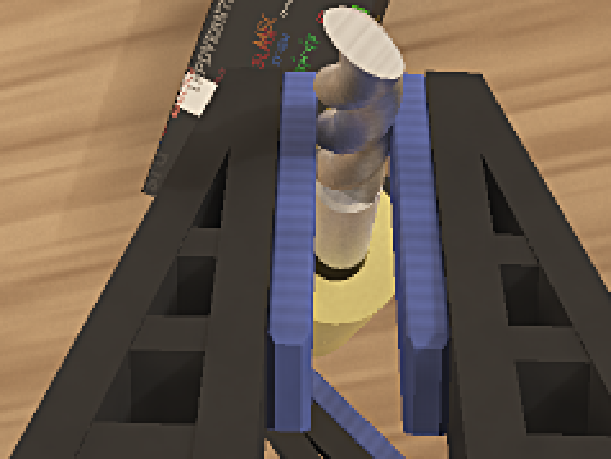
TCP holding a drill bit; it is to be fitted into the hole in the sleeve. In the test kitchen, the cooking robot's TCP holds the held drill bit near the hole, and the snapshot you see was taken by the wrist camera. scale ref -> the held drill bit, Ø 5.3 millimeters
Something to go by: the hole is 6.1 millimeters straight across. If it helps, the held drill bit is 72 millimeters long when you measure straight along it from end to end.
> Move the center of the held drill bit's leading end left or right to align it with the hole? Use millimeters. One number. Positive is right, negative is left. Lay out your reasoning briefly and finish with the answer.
Leading end at [340, 238], hole at [335, 246]
Gap along the axis ≈ 4.7 mm
Pushed straight in, it lands at [336, 245]
Its miss has a component of 0.6 px right
Scale that way ≈ 10.81 px/mm
Offset = 0.6 / 10.81 = 0.1 mm
Final answer: -0.1
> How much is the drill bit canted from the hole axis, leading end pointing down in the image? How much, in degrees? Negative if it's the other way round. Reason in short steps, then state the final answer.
Leading end at [340, 238]
50 mm back along its center line: [353, 127]
If it were straight, that would be at [407, 131]
The difference has a component of 3.6 px up in the image
At about 15.76 px/mm, that's 3.6 / 15.76 = 0.2 mm
Its back end leans asin(0.2 / 50) = 0° that way
Final answer: 0
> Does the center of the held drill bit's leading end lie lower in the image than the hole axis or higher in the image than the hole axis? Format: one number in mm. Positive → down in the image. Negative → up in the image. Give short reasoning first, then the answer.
Leading end at [340, 238], hole at [335, 246]
Gap along the axis ≈ 4.7 mm
Pushed straight in, it lands at [336, 245]
Its miss has a component of 0.4 px up in the image
Scale that way ≈ 11.31 px/mm
Offset = 0.4 / 11.31 = 0.0 mm
Final answer: 0.0
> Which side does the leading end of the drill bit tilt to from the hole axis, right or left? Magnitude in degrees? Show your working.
Leading end at [340, 238]
50 mm back along its center line: [353, 127]
If it were straight, that would be at [407, 131]
The difference has a component of 53.4 px left
At about 15.46 px/mm, that's 53.4 / 15.46 = 3.5 mm
Its back end leans asin(3.5 / 50) = 4° that way, so its leading end points right
Final answer: 4° right
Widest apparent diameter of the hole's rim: 69 px
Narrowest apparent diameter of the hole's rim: 65 px
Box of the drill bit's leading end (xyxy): [317, 214, 363, 263]
